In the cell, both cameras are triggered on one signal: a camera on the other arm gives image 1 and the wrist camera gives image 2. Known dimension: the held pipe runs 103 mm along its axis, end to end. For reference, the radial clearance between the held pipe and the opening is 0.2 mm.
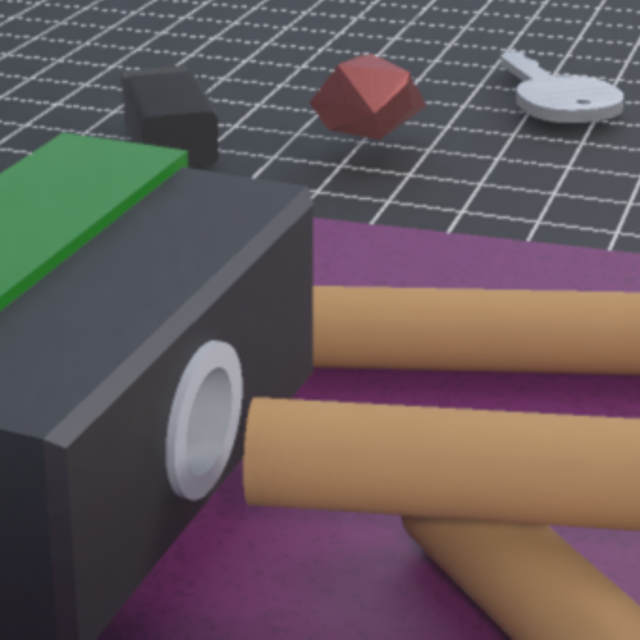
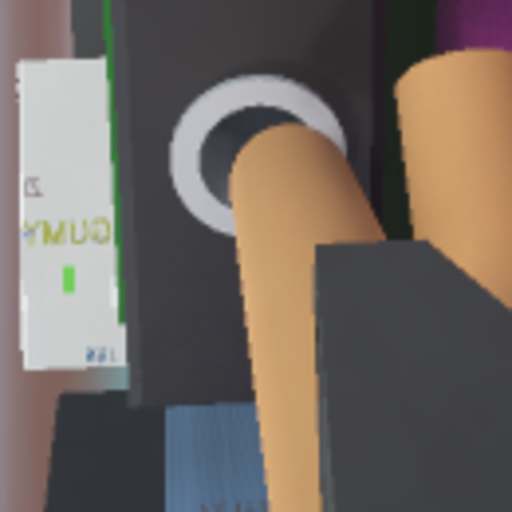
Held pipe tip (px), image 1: [252, 451]
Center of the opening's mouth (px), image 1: [209, 420]
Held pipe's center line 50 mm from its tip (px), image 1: [608, 473]
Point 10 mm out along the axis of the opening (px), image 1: [273, 434]
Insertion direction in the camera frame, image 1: [-0.91, -0.14, 0.38]
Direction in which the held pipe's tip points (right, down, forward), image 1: [-0.99, -0.03, 0.16]
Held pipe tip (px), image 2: [290, 184]
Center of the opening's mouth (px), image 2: [259, 160]
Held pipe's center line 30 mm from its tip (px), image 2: [313, 257]
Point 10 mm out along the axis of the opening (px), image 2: [264, 199]
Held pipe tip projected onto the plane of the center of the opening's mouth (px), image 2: [286, 159]
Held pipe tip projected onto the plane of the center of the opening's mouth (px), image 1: [210, 441]
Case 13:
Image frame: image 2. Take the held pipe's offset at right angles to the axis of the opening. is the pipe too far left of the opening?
no
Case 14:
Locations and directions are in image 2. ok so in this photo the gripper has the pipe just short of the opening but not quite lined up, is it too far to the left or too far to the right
too far to the right
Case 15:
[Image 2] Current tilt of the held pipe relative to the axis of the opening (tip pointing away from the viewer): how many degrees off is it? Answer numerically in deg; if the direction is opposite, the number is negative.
15.0
